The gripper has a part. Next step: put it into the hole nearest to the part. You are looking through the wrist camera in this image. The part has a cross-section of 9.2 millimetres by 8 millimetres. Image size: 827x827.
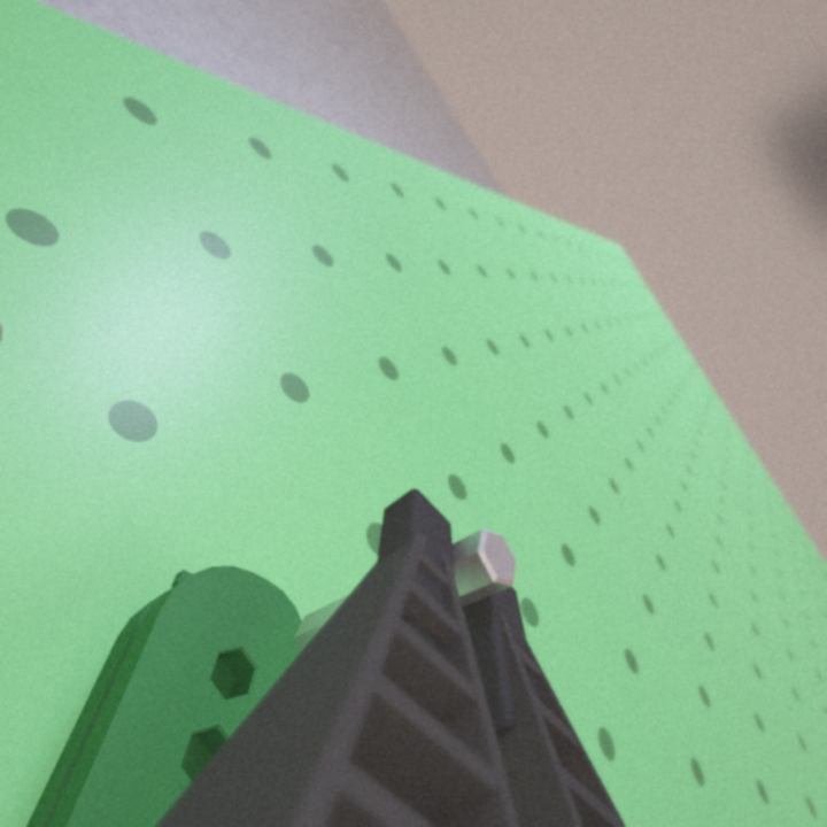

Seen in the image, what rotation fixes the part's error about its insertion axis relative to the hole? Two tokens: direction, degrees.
anticlockwise 13
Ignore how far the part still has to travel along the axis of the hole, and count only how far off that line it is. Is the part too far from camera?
Yes
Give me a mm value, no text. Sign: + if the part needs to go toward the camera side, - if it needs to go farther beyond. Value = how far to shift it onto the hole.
4.4
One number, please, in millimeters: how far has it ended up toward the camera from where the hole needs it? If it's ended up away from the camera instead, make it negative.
-4.4 mm
